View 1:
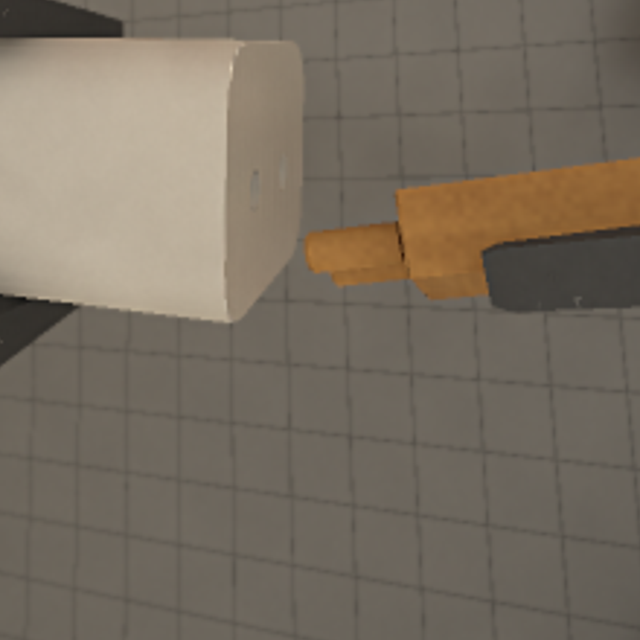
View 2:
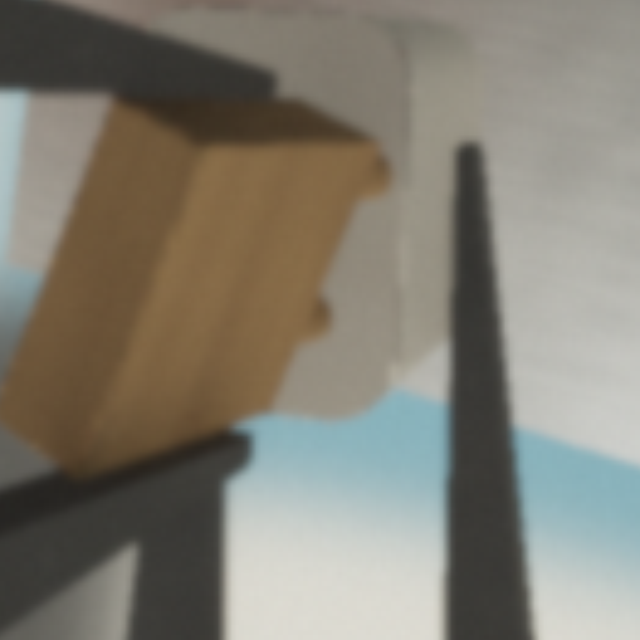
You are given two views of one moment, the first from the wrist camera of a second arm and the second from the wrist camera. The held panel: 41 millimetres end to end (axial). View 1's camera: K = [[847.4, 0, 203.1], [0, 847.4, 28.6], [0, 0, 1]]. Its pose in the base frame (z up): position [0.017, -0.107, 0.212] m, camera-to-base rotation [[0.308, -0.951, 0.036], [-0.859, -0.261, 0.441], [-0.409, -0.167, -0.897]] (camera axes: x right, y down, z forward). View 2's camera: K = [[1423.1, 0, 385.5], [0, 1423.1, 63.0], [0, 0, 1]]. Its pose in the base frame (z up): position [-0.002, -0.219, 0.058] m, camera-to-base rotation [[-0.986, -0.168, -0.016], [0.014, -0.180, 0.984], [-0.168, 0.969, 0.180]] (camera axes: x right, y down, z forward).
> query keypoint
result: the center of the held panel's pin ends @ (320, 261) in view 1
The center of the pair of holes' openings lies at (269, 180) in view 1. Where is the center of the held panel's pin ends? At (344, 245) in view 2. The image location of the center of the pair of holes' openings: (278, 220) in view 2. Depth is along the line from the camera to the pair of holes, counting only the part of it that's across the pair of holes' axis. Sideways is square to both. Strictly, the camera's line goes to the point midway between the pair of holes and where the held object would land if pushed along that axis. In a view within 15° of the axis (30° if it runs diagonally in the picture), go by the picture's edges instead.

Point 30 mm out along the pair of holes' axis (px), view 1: (510, 198)
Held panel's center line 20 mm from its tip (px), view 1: (480, 243)
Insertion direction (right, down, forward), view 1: [-0.95, -0.02, 0.30]
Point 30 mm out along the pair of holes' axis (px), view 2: (165, 259)
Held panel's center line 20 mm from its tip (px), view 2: (239, 263)
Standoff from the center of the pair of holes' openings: 7.1 mm
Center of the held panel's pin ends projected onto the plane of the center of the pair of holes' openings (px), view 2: (363, 237)
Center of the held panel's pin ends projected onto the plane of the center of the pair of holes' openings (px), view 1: (266, 256)

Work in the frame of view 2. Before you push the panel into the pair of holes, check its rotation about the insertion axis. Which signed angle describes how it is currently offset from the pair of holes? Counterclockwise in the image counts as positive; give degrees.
-21°

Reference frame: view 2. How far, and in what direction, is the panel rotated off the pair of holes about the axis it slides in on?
21 degrees clockwise

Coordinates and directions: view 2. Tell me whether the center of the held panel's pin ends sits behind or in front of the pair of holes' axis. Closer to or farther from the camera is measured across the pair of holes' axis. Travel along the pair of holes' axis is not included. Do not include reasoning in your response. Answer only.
In front

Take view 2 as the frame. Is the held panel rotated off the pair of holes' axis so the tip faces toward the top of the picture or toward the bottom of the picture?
Down

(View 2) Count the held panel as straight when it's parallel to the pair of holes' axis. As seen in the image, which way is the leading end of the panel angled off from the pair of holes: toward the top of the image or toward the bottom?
bottom

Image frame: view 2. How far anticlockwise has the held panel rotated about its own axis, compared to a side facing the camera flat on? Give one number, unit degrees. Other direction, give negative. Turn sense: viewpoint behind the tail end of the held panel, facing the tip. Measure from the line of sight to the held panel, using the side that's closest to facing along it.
-35

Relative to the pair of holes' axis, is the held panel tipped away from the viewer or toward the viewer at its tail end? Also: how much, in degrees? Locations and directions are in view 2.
Away, 10 deg

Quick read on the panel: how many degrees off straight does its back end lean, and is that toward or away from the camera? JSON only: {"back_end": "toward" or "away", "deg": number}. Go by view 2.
{"back_end": "away", "deg": 10}

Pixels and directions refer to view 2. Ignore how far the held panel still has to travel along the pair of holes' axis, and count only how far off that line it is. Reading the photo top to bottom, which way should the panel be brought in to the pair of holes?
Toward the top

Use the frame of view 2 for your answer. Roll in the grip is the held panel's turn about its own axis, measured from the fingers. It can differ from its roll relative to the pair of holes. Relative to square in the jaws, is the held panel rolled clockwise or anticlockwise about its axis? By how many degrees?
Clockwise, 21 deg

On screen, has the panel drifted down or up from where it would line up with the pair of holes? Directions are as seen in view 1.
Down

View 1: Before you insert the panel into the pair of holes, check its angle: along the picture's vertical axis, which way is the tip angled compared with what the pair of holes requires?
Down

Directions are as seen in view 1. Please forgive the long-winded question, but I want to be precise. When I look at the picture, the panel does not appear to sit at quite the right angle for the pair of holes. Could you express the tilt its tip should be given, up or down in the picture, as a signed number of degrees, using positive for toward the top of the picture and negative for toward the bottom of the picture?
+12°
